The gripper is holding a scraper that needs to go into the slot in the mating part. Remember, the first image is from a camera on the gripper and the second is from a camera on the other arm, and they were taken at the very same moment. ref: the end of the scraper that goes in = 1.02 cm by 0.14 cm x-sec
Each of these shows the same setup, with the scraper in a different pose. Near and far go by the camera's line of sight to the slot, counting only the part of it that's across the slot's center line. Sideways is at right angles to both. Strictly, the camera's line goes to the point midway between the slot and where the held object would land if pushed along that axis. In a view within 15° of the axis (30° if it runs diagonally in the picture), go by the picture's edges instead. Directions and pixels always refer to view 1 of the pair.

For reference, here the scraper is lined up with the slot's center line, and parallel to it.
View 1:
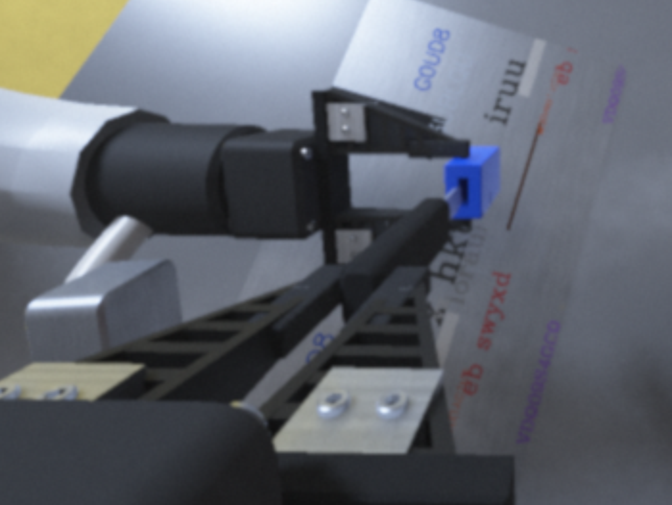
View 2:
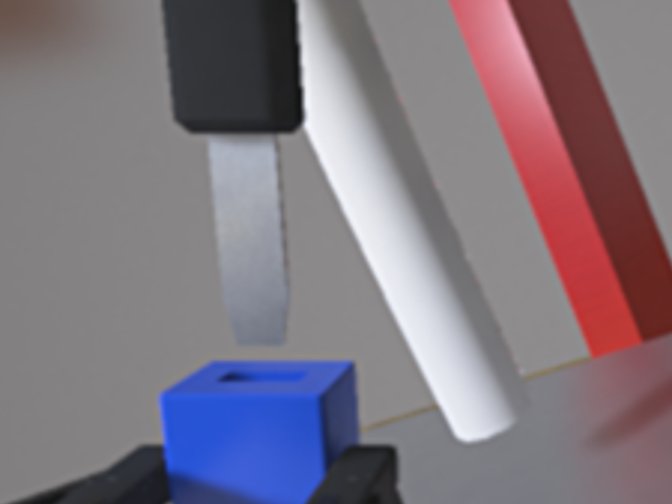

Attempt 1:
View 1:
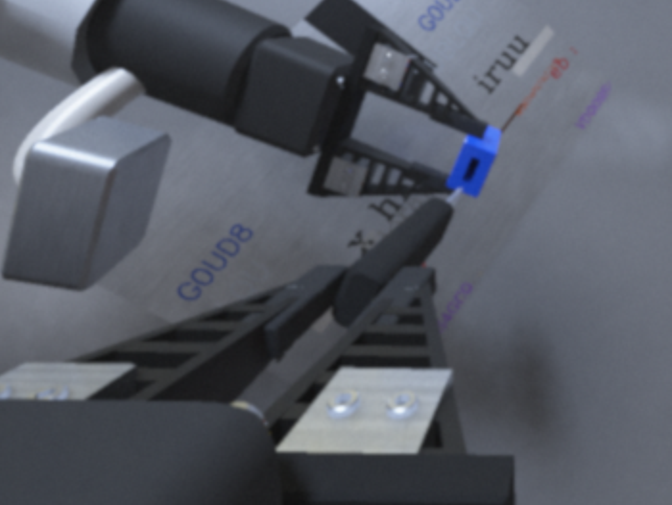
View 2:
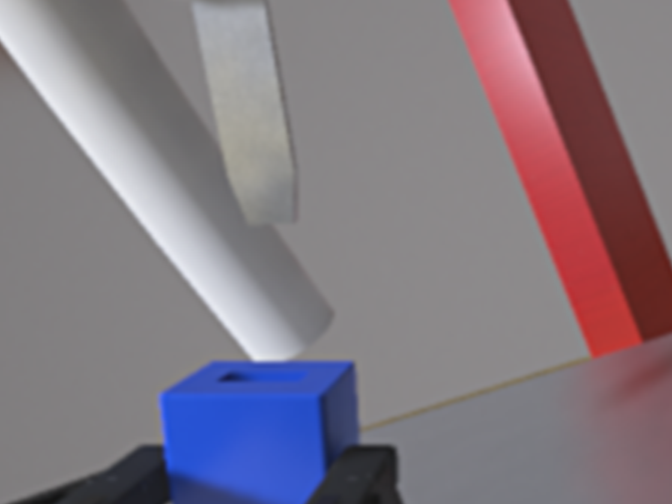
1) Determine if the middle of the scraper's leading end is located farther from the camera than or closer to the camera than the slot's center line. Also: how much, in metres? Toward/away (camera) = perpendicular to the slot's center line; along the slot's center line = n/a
farther, 0.004 m
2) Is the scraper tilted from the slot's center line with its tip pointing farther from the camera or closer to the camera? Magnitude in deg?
farther, 3°
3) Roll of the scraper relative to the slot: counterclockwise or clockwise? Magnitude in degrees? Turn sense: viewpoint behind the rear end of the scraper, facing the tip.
clockwise, 1°
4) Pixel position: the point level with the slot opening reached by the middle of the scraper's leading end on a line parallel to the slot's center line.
[466, 176]

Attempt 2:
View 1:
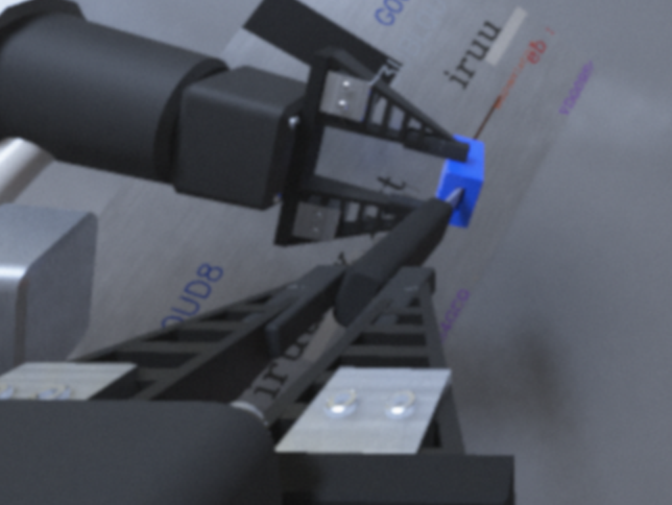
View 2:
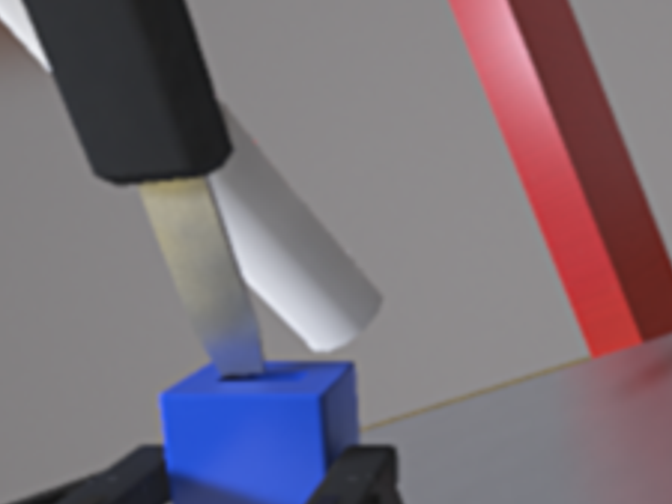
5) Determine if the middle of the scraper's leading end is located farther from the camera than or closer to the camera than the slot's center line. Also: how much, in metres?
closer, 0.003 m
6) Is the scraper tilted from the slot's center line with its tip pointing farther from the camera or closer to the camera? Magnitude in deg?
farther, 9°
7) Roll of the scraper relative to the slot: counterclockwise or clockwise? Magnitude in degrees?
clockwise, 3°
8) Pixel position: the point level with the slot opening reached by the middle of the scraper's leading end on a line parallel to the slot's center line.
[459, 194]

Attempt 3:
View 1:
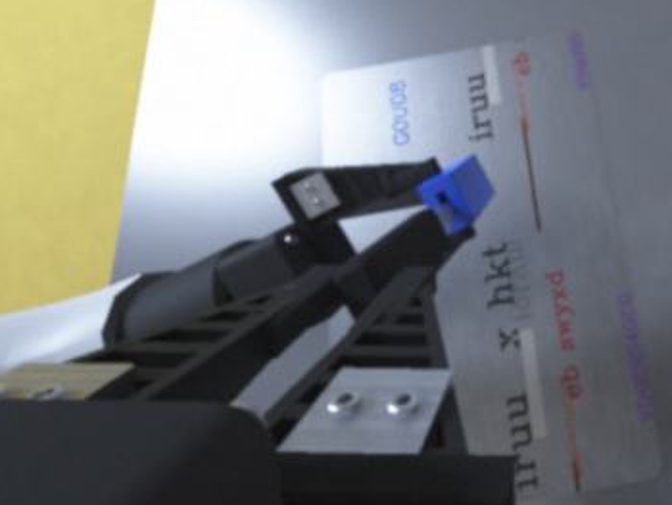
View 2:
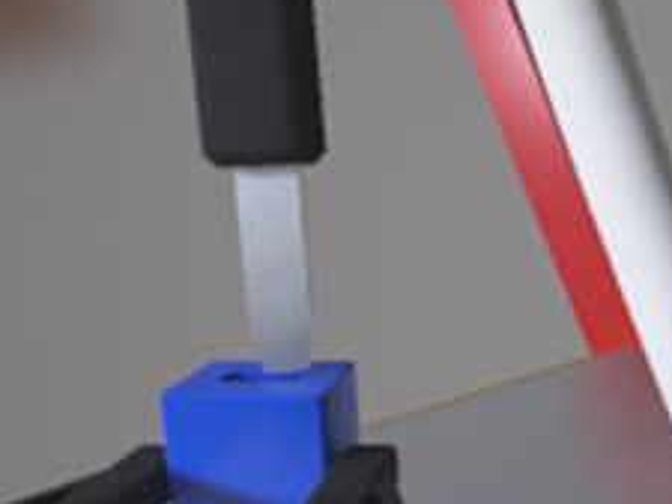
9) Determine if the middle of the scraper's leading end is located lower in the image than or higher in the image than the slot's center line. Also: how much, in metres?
lower, 0.003 m
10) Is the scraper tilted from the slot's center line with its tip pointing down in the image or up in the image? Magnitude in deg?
down, 5°
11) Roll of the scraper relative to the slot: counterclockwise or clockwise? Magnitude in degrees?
clockwise, 1°
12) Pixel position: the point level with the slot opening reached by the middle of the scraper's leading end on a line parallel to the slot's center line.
[452, 211]

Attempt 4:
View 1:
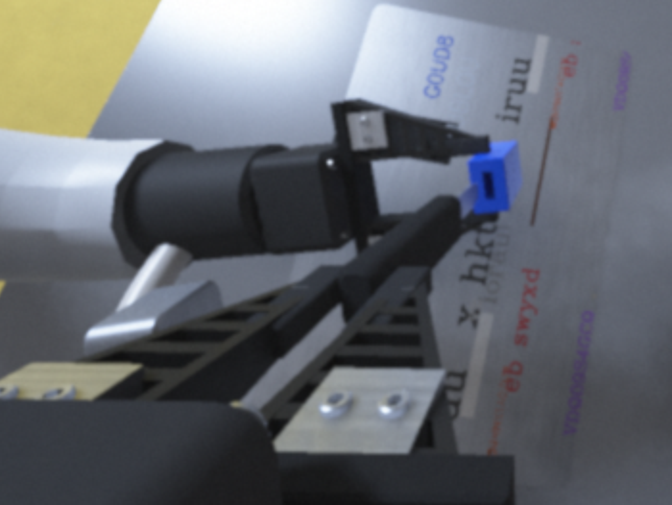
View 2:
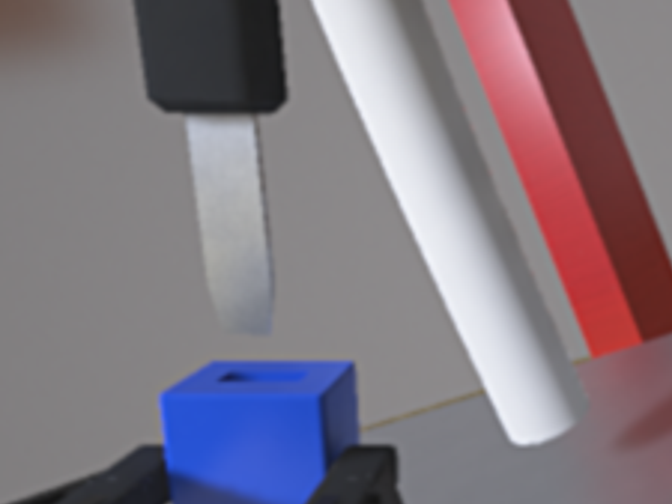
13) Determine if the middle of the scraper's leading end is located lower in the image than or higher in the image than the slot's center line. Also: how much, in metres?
0.000 m
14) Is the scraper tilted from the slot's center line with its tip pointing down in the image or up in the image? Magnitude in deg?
up, 1°
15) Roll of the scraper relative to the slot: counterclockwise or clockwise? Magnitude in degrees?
clockwise, 6°
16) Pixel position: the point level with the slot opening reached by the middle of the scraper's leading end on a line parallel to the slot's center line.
[480, 186]

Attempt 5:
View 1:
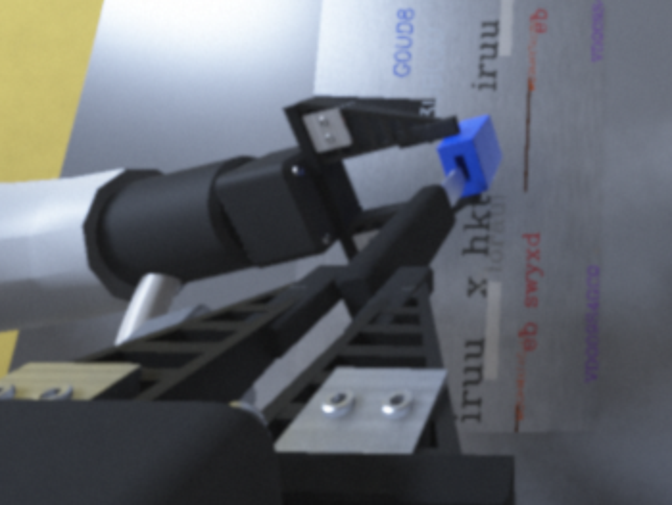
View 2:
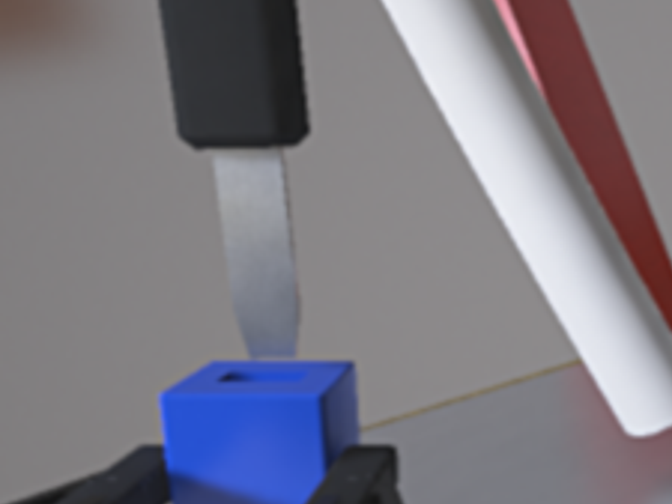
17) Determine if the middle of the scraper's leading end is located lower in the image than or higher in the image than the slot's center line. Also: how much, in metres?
lower, 0.002 m
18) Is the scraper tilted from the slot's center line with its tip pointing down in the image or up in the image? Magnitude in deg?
down, 1°
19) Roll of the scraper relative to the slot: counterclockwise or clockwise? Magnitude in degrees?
counterclockwise, 1°
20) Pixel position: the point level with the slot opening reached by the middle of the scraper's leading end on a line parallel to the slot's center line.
[464, 173]
